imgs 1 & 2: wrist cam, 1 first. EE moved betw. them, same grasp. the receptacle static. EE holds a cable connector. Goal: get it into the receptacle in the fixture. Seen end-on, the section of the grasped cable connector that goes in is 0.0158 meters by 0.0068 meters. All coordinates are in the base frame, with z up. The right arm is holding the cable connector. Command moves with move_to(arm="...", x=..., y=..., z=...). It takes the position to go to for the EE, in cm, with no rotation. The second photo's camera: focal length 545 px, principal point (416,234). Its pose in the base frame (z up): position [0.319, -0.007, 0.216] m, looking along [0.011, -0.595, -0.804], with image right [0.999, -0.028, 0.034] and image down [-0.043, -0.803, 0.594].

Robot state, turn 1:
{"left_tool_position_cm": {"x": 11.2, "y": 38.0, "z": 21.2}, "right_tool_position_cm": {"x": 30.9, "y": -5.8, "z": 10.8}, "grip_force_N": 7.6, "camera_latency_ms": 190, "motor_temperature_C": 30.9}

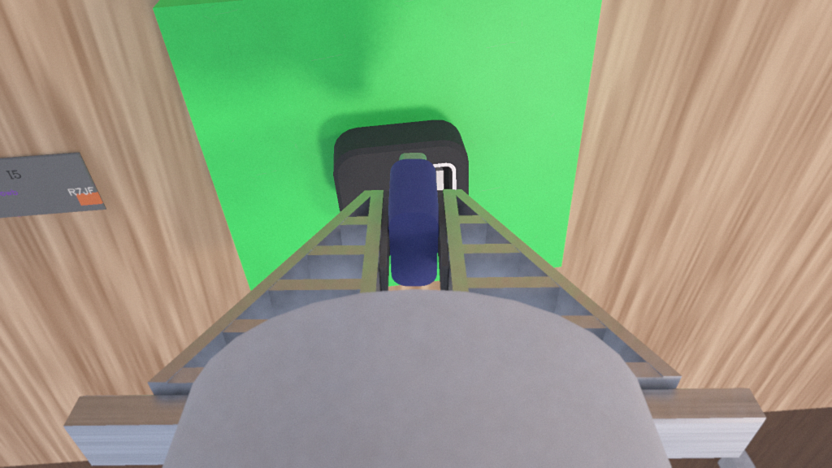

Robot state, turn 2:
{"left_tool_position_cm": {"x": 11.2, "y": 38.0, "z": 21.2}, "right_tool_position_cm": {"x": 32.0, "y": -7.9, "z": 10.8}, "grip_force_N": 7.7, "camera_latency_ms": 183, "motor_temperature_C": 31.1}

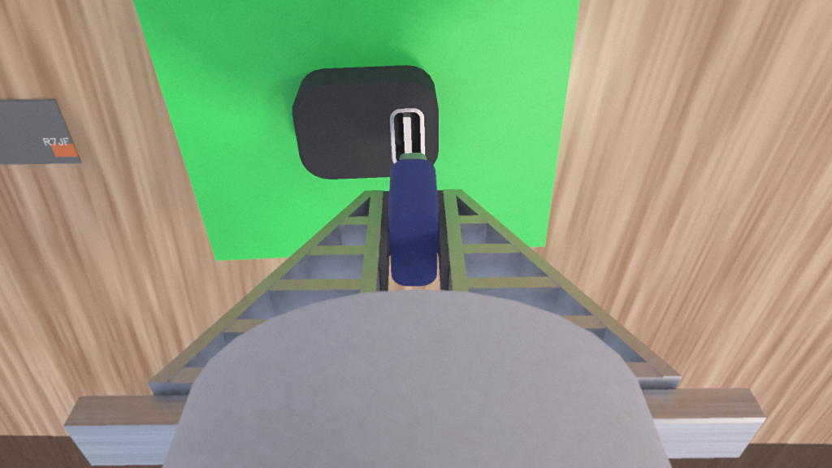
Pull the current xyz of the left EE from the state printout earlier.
{"x": 11.2, "y": 38.0, "z": 21.2}

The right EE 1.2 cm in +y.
move_to(arm="right", x=32.0, y=-6.7, z=10.8)

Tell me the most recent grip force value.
7.7 N

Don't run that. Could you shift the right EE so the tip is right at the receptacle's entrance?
move_to(arm="right", x=31.9, y=-7.9, z=8.5)

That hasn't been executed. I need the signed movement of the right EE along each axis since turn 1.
{"x": 1.1, "y": -2.1, "z": 0.0}
